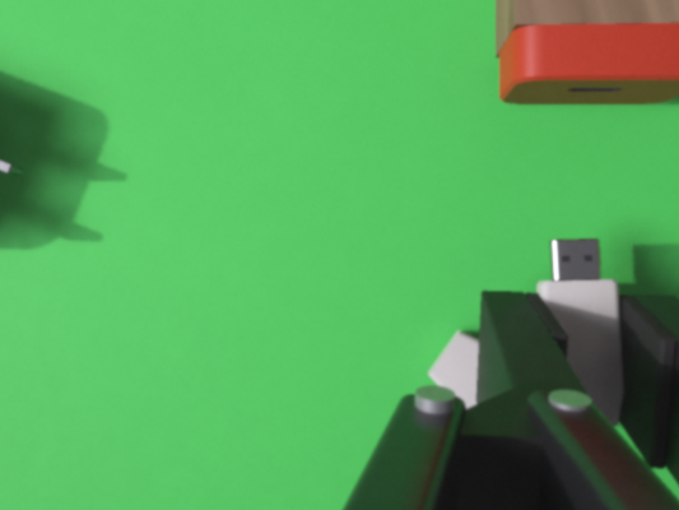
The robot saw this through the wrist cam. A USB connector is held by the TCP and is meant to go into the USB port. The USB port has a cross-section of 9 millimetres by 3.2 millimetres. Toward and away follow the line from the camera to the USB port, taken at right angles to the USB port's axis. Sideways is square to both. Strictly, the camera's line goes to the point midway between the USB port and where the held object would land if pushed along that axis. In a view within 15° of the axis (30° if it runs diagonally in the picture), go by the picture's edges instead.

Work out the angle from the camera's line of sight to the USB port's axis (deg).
79°
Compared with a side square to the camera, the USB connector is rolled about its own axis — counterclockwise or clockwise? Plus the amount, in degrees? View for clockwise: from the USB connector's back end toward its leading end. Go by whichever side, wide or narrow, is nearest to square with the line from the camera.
clockwise, 14°
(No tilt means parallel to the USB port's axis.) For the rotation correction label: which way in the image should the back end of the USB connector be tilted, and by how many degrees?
Left, 3°
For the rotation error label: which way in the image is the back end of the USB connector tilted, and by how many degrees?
Right, 3°
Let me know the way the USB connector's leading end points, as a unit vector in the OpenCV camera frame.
[-0.03, -1.00, 0.08]
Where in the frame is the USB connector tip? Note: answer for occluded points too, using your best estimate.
[574, 239]
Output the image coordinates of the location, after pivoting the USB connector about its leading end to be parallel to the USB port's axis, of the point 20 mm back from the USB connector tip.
[574, 358]
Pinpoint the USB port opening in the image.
[595, 89]
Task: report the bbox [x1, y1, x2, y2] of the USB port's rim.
[567, 87, 622, 91]
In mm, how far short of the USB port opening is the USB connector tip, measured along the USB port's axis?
26 mm
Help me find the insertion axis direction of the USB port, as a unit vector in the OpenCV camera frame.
[0.02, -1.00, 0.07]
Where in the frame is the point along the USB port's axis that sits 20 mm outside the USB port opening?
[595, 205]
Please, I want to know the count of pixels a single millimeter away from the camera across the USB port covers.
1.1
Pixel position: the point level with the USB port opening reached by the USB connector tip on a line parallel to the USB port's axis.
[573, 88]
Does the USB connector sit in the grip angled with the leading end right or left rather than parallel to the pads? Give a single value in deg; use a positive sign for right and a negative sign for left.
-3
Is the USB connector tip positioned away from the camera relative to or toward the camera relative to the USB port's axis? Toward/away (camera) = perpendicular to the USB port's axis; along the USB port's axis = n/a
toward
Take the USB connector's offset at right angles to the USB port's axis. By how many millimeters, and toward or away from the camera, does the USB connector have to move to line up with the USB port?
2 mm away from the camera.
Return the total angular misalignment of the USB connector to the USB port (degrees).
3°
